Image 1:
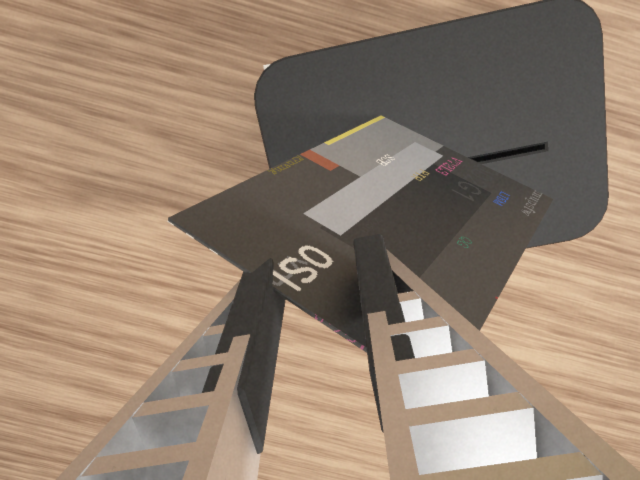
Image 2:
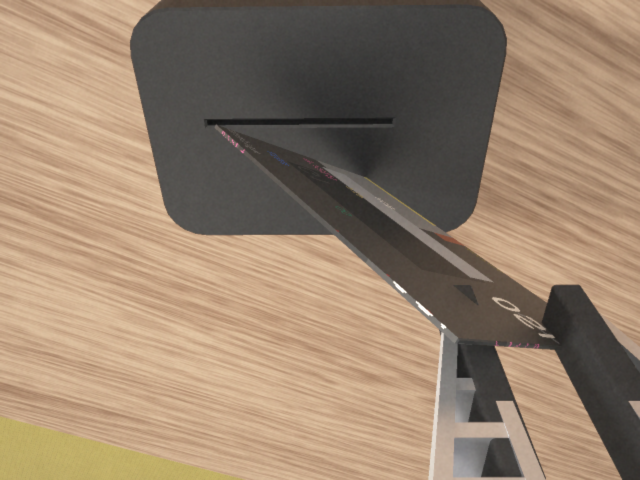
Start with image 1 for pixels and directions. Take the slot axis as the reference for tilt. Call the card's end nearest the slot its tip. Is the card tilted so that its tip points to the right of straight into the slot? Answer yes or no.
yes
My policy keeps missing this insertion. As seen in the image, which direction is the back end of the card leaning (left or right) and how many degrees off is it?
Left, 30 degrees
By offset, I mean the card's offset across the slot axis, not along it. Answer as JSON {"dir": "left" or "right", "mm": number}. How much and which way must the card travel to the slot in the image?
{"dir": "right", "mm": 1.1}
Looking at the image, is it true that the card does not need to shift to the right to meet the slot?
No
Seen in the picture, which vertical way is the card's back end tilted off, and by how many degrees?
Down, 8°
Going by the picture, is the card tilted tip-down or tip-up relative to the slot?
tip-up
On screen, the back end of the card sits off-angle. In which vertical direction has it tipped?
Down
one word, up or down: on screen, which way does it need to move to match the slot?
down
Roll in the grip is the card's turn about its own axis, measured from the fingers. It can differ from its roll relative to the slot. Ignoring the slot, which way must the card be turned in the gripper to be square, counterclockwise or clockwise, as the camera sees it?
It must be turned counterclockwise in the gripper.
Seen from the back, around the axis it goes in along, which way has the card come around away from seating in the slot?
Clockwise
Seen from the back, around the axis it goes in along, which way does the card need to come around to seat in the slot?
Counterclockwise
